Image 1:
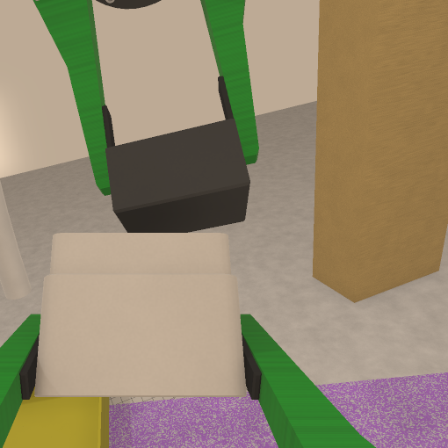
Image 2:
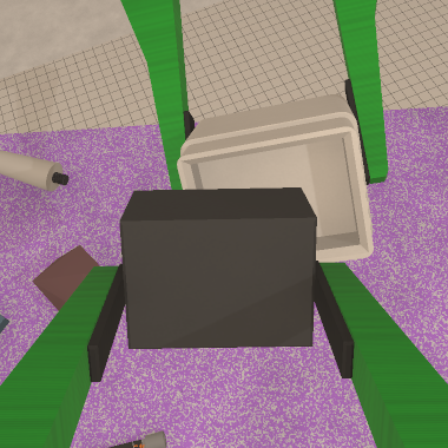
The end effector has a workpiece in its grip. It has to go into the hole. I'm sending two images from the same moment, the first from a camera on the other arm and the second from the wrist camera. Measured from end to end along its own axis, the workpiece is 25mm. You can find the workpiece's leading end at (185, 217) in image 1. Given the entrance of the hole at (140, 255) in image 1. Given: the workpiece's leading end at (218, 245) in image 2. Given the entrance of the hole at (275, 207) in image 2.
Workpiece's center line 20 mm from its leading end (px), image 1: (175, 167)
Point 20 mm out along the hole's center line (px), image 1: (140, 201)
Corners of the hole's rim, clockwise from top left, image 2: (189, 166), (344, 139), (361, 247), (213, 267)
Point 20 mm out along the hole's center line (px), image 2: (273, 235)
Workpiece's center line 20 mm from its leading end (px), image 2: (219, 278)
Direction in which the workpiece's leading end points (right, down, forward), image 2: [0.00, -0.27, 0.96]
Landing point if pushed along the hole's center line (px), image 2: (224, 223)
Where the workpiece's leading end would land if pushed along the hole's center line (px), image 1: (186, 258)

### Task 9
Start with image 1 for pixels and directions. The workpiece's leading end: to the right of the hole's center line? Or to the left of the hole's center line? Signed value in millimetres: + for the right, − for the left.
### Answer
15.5

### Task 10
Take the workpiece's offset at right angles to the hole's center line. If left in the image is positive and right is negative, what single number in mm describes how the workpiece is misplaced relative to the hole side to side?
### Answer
-15.5 mm

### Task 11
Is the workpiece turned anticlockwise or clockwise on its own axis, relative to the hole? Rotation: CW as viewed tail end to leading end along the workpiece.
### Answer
Clockwise

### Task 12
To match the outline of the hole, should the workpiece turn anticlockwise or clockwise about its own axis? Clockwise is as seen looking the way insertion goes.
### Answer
Anticlockwise

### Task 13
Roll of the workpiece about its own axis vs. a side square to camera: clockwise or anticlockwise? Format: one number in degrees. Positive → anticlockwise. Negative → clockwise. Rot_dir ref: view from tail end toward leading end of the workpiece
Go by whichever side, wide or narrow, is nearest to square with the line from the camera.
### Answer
-1

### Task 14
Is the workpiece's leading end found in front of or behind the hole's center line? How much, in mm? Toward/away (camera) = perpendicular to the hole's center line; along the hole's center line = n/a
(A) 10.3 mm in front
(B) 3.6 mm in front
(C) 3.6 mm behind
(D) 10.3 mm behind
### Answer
C

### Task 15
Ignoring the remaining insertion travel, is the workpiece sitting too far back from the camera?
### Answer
Yes.

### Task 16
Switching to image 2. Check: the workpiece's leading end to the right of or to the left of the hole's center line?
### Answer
Left

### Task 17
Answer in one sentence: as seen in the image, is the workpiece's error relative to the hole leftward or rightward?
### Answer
Its error is leftward.
